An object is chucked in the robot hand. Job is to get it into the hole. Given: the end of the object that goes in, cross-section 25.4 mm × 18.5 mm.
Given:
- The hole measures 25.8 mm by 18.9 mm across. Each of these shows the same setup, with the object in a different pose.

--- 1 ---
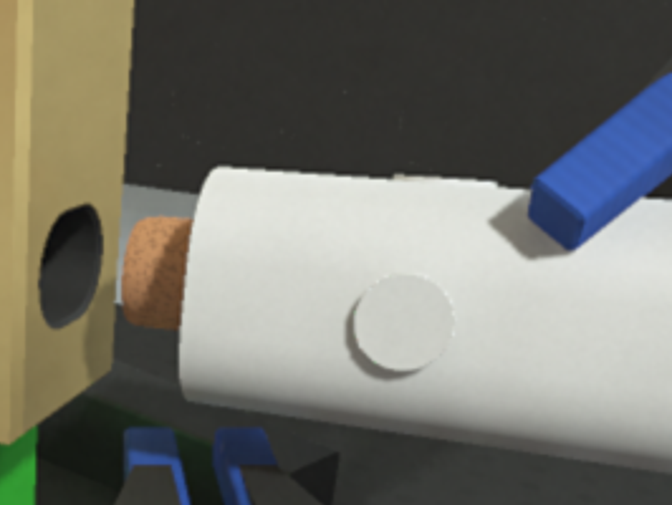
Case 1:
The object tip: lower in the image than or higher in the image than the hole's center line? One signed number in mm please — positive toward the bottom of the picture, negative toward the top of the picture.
-1.1

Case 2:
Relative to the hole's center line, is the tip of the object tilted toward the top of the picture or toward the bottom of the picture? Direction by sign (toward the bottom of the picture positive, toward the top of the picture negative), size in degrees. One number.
+2

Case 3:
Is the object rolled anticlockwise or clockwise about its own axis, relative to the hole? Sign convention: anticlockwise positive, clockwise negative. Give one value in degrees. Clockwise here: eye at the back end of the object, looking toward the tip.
-7

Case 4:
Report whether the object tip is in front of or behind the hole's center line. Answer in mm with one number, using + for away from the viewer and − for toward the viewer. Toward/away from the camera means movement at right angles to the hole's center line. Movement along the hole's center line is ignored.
+4.1

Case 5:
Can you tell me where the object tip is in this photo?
(143, 270)

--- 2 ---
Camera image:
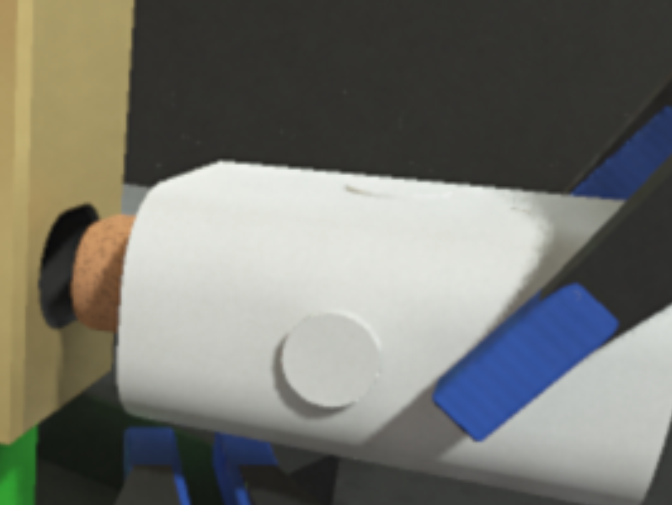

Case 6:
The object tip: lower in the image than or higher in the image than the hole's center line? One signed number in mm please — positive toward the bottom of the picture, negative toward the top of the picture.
0.0

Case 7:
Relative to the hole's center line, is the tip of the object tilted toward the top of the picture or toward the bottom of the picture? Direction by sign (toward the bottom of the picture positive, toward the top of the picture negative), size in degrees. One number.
0

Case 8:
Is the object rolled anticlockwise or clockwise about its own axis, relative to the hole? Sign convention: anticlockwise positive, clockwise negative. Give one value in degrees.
0

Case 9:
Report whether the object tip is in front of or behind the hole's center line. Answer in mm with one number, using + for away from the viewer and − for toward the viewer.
0.0

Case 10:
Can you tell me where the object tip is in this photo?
(100, 270)
